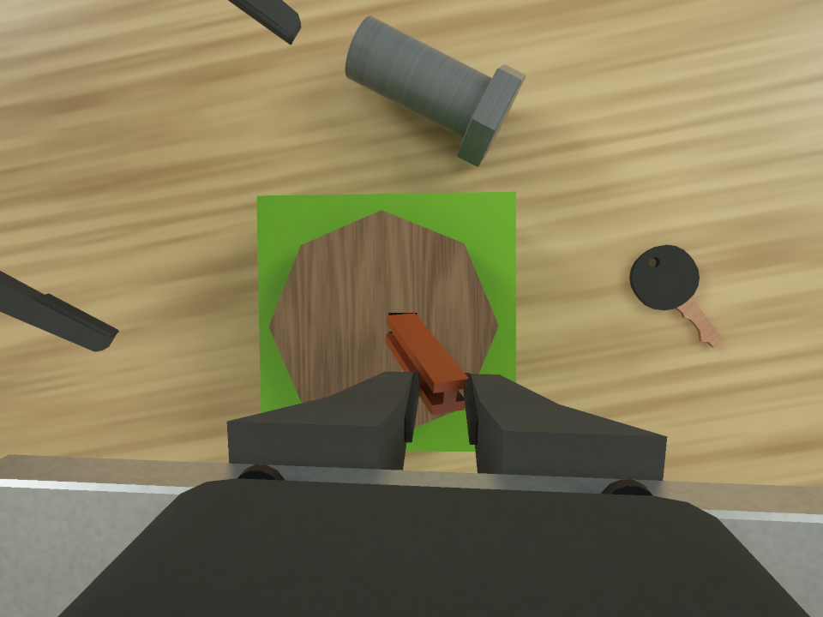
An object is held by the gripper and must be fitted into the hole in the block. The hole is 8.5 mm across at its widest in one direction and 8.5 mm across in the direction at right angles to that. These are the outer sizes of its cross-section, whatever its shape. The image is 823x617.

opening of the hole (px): (402, 327)
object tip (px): (400, 327)
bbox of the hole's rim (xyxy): [388, 312, 417, 341]
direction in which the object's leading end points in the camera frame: [-0.33, -0.40, 0.85]
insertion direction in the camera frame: [0.05, -0.04, 1.00]
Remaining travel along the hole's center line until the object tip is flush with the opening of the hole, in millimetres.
Hard to tell from nearly end-on: about 8 to 23 mm. A look from the side would help.
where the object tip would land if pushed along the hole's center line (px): (402, 324)
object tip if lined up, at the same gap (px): (400, 330)
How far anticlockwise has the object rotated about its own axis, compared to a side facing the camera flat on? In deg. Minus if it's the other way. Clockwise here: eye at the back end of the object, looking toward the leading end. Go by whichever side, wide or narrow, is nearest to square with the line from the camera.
-35.1
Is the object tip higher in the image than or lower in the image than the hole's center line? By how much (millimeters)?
higher, 0.7 mm
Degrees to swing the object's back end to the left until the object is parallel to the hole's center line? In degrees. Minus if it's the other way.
21.8
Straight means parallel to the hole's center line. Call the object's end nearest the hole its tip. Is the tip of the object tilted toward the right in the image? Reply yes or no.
no
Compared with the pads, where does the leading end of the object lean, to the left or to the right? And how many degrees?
left, 23.2°
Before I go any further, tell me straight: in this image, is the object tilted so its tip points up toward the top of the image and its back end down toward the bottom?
Yes
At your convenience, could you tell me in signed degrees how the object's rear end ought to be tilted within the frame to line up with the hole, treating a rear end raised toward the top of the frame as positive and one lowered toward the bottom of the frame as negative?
+21.4°
